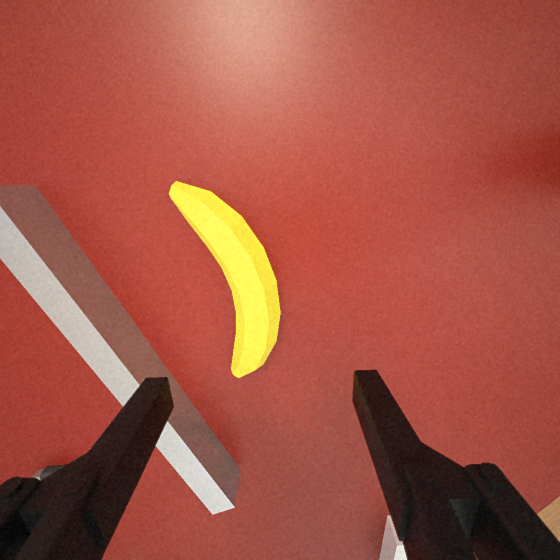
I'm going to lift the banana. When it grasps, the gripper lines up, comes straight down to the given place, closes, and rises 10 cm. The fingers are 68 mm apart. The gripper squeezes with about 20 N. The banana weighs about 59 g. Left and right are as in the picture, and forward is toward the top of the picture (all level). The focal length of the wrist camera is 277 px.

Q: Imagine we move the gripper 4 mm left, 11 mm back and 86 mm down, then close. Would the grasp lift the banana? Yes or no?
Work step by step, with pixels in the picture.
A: Open fingertips: (213, 315) and (313, 311)
Their height above the table: 8 mm
Way in: clear.
The fingers overlap it by 17 mm from their tips.
Width at the pads: 29 mm
Once gripped, the pads press on it head-on.
Weight: about 59 g
Center of mass: (242, 287), 21 mm horizontally from the middle of where it's gripped
The pads can hold that.
Answer: Yes
